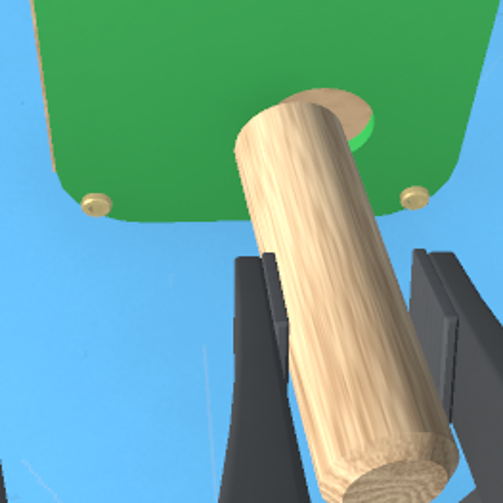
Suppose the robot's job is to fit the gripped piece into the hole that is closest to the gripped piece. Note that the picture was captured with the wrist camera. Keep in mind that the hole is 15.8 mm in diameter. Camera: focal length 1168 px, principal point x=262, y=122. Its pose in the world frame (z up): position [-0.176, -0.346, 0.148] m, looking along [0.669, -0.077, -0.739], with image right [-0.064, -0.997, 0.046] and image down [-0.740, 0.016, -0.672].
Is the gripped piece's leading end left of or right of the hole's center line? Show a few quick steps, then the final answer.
Tip at x=286, y=134, hole at x=319, y=126
Gap along the axis ≈ 2.2 mm
Pushed straight in, it lands at x=285, y=122
Its miss has a component of 33.8 px left
Scale that way ≈ 7.0 px/mm
Offset = 33.8 / 7.0 = 4.8 mm
So: Left
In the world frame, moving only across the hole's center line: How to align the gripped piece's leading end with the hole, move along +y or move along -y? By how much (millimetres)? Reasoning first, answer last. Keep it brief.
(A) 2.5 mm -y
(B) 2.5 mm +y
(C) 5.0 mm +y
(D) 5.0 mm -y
Move right ≈ 4.8 mm, along [0.00, -0.99, 0.15]
Move farther from the camera ≈ 1.7 mm, along [0.00, -0.15, -0.99]
y: 4.8 × -0.99 + 1.7 × -0.15 = -5.0 mm
So: D
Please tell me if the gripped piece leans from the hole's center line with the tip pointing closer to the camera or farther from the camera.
Farther
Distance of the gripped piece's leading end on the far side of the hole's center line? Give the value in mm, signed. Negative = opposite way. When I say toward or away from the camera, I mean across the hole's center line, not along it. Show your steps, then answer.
Tip at x=286, y=134, hole at x=319, y=126
Gap along the axis ≈ 2.2 mm
Pushed straight in, it lands at x=285, y=122
Its miss has a component of 7.9 px closer to the camera
Scale that way ≈ 4.65 px/mm
Offset = 7.9 / 4.65 = 1.7 mm
So: -1.7
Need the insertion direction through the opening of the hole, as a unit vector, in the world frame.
[1.00, 0.00, 0.00]
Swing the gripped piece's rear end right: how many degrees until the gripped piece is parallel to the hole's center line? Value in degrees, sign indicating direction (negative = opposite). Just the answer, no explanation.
-8
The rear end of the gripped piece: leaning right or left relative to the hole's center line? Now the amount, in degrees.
Right, 8 degrees
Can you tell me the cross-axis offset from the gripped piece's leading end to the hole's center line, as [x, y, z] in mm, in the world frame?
[0.0, -5.0, -1.0]
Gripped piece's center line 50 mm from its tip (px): x=379, y=438
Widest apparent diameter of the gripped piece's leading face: 81 px
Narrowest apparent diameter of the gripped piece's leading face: 58 px
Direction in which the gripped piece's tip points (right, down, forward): [-0.19, -0.66, 0.72]
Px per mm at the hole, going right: 7.0
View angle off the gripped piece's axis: 45 degrees
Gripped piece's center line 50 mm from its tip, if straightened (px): x=320, y=466
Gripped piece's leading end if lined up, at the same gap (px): x=321, y=138
